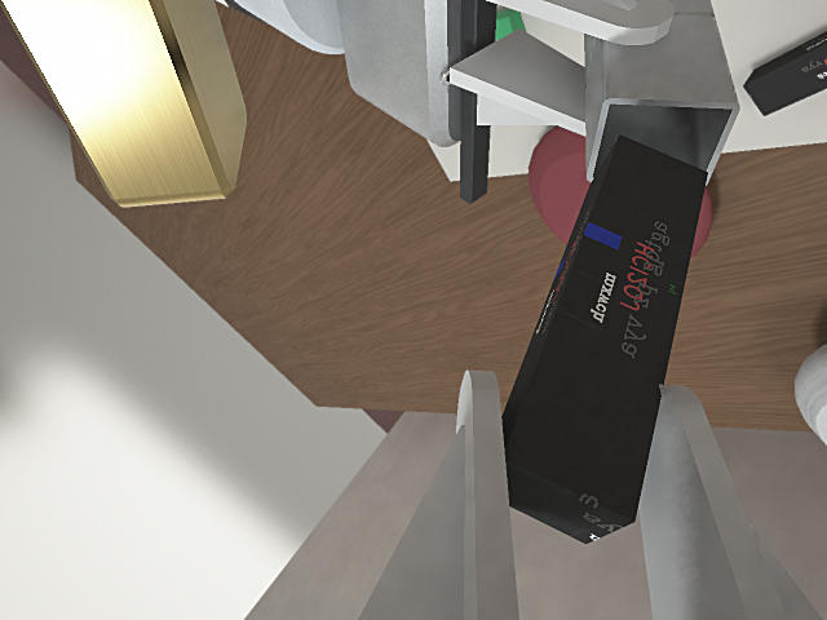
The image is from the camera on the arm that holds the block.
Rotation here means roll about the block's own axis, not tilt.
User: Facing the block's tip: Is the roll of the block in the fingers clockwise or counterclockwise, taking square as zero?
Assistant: Counterclockwise
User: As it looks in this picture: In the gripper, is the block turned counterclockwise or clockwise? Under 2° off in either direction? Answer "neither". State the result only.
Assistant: Clockwise
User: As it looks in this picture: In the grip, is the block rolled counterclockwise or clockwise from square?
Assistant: Clockwise
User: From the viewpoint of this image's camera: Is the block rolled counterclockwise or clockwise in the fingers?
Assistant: Clockwise
